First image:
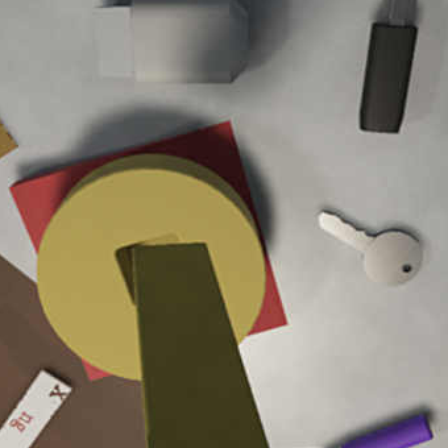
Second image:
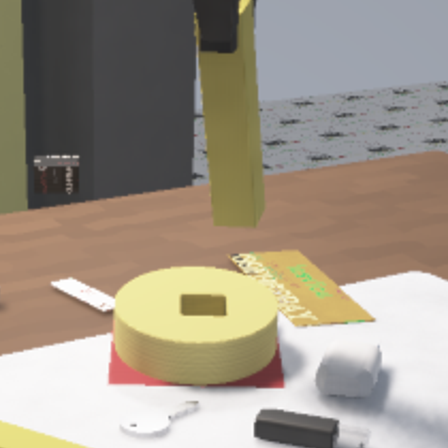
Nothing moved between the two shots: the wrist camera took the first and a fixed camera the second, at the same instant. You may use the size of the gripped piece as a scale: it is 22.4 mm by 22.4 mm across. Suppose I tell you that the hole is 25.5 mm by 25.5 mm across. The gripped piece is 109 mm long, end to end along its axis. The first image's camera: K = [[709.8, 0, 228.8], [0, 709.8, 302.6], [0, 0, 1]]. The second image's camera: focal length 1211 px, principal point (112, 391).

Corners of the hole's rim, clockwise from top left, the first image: (113, 249), (176, 231), (196, 290), (135, 308)
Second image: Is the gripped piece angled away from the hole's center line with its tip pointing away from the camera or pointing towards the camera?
Away
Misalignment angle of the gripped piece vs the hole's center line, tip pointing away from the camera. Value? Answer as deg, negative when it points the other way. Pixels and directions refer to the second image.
5
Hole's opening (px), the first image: (155, 270)
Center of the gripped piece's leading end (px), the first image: (170, 277)
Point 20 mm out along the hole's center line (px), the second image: (205, 271)
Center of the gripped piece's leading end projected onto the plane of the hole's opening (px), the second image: (234, 316)
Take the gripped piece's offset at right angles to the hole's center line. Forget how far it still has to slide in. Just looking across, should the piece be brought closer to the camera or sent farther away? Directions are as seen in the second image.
farther away
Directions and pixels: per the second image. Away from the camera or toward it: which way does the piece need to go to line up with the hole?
away
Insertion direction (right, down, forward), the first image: [-0.05, -0.39, 0.92]
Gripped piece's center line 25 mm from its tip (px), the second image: (236, 171)
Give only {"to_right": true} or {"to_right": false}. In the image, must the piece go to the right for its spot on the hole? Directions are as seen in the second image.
{"to_right": false}
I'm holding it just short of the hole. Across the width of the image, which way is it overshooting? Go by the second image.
To the right.
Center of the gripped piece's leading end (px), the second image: (239, 216)
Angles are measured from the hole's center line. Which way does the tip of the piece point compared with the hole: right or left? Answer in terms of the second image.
Right
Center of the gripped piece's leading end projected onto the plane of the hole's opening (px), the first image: (175, 222)
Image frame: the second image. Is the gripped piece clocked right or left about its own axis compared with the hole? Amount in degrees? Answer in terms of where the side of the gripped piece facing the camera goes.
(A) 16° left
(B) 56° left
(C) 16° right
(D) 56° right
A
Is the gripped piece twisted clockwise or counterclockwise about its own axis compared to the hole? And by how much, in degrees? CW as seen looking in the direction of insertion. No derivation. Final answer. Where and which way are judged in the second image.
16° clockwise
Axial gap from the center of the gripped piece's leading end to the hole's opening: 58.1 mm
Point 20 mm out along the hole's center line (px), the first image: (152, 289)
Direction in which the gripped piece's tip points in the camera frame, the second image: [0.13, 0.80, 0.58]
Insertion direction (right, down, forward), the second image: [0.01, 0.85, 0.53]
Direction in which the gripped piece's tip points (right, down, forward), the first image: [-0.15, -0.47, 0.87]
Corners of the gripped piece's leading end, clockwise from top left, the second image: (223, 205), (265, 206), (256, 227), (212, 226)
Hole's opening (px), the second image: (203, 304)
